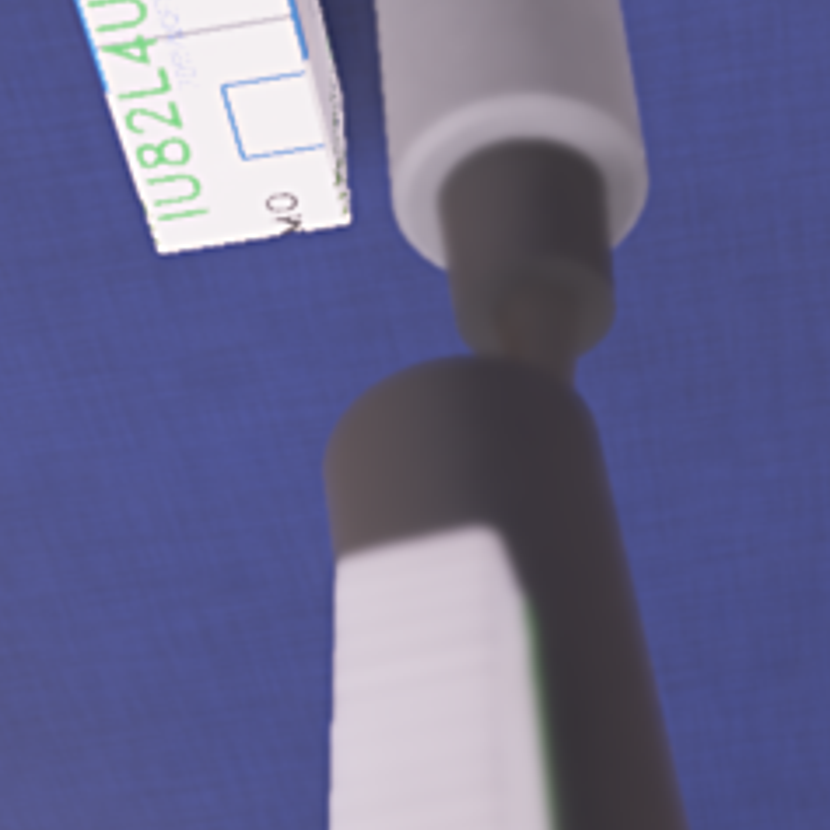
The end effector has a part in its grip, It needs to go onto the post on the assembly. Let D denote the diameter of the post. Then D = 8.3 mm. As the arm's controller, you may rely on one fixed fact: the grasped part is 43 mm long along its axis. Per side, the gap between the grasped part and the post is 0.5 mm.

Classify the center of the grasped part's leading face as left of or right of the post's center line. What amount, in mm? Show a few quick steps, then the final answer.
Leading end at (461, 455), post at (545, 394)
Gap along the axis ≈ 3.1 mm
Pushed straight on, it lands at (456, 404)
Its miss has a component of 90.0 px left
Scale that way ≈ 22.06 px/mm
Offset = 90.0 / 22.06 = 4.1 mm
Answer: left, 4.1 mm
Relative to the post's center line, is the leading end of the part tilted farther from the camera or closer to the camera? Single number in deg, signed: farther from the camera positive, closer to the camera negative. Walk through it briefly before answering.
If it were straight, the part would be seen about 49° from end-on
It's seen about 43° from end-on
Its tail end leans 49 - 43 = 6° closer to the camera, so its leading end points farther from the camera
Answer: +6
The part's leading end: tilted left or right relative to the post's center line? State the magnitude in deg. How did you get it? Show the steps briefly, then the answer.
Leading end at (461, 455)
10 mm back along its center line: (489, 615)
If it were straight, that would be at (478, 633)
The difference has a component of 12.9 px right
At about 23.63 px/mm, that's 12.9 / 23.63 = 0.5 mm
Its tail end leans asin(0.5 / 10) = 3° that way, so its leading end points left
Answer: left, 3 degrees
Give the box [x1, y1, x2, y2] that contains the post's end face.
[518, 376, 573, 413]
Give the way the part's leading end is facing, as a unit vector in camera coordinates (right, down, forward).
[-0.13, -0.71, 0.69]
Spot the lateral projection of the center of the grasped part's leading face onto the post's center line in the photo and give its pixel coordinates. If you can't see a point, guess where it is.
(552, 445)
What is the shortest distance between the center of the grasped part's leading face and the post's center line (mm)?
4.1 mm
